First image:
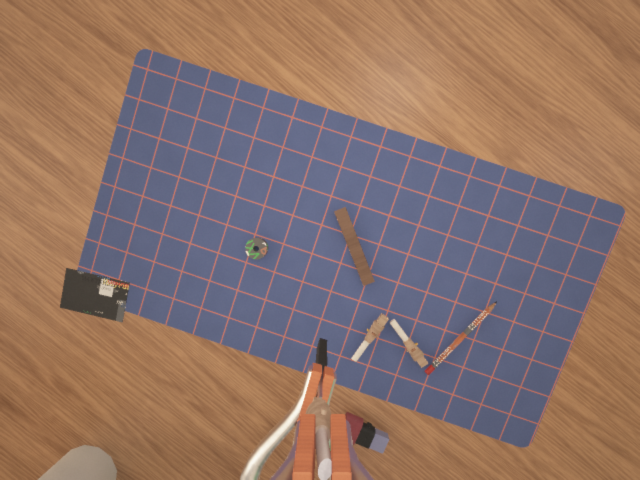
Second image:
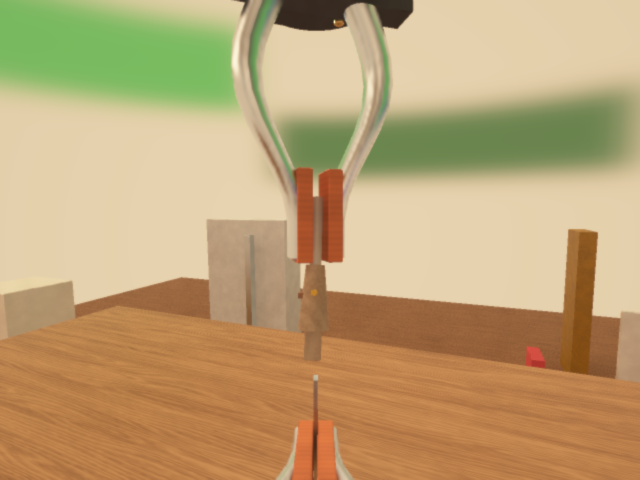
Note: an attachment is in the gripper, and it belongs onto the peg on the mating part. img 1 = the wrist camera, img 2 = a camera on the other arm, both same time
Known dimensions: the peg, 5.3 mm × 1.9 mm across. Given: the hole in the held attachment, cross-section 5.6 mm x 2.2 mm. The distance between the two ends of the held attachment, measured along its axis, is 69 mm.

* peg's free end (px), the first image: (319, 401)
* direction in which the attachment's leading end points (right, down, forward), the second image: [-0.03, 0.99, -0.13]
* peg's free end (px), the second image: (315, 377)
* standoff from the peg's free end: 8.3 mm
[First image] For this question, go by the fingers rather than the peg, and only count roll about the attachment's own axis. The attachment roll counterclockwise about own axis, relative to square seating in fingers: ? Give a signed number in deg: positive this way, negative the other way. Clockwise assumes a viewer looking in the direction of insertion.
-17
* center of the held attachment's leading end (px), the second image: (312, 358)
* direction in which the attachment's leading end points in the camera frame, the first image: [-0.05, 0.13, 0.99]
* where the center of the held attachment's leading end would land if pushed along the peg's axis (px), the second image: (312, 377)
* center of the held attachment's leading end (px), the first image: (317, 407)
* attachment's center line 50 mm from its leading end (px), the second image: (316, 240)
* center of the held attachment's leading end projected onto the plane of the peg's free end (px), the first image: (317, 400)
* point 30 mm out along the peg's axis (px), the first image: (318, 429)
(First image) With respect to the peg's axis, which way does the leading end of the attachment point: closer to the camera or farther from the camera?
farther
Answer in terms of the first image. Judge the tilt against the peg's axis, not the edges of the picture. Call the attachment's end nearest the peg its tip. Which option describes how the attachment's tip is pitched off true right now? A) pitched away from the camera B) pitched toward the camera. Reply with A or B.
A
